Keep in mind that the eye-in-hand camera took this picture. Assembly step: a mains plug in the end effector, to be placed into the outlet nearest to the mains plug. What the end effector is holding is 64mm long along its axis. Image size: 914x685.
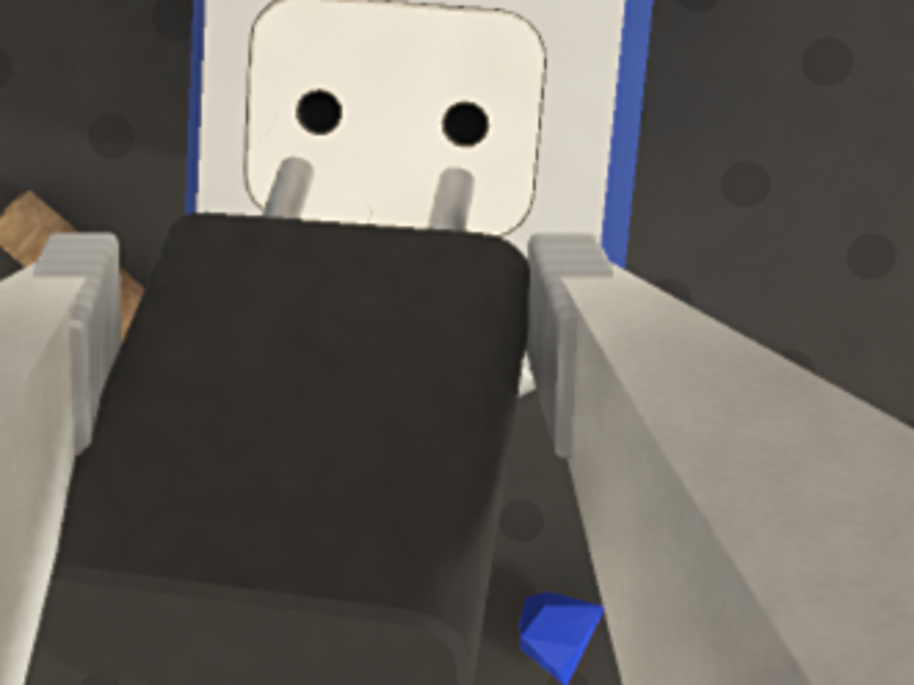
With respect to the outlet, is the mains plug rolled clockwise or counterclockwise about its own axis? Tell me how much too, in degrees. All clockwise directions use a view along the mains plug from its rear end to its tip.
counterclockwise, 5°

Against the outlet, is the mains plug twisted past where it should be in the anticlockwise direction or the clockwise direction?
anticlockwise

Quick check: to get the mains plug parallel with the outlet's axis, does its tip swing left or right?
left

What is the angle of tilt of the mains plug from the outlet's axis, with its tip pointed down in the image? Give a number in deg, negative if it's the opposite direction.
-25

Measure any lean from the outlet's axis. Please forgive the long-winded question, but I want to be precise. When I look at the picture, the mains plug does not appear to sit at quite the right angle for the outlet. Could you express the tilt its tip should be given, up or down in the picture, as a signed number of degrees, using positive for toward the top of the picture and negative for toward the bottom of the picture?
-25°

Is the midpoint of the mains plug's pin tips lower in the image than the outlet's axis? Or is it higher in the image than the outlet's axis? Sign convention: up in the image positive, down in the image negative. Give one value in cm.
-0.14

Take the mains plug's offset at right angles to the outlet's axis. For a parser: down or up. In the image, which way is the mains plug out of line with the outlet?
down

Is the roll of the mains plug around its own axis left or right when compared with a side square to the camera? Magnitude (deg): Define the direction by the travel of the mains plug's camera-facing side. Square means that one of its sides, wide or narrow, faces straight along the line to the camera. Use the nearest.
left, 17°
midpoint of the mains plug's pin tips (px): [376, 173]
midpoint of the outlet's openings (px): [391, 118]
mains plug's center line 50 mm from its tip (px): [276, 522]
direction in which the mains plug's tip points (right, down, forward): [0.21, -0.61, 0.77]
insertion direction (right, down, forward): [0.11, -0.22, 0.97]

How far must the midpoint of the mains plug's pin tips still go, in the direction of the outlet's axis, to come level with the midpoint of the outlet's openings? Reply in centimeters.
Hard to tell from nearly end-on: roughly 1.50 to 3.70 cm. A side view would help.
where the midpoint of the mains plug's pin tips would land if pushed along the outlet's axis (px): [390, 128]
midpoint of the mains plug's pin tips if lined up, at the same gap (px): [378, 161]
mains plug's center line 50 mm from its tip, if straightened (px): [329, 327]
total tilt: 26°
